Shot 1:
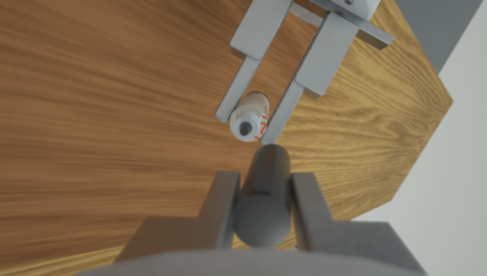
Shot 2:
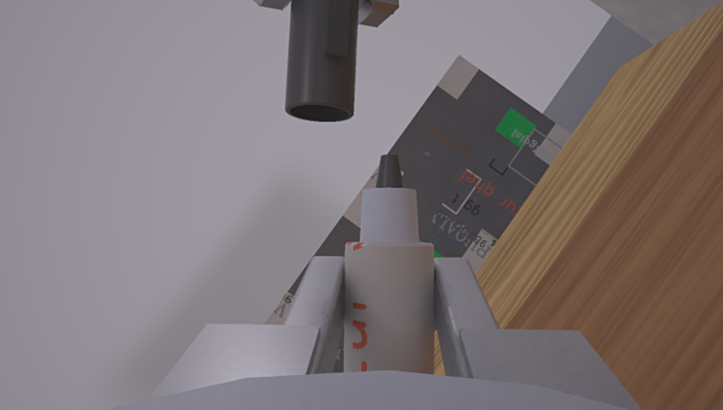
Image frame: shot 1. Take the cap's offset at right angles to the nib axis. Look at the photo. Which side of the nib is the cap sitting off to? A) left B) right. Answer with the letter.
B

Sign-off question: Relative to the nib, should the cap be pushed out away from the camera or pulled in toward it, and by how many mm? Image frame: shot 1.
In toward the camera, 8 mm

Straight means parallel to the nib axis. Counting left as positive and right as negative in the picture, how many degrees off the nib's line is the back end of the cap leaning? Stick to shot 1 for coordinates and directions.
2.3°
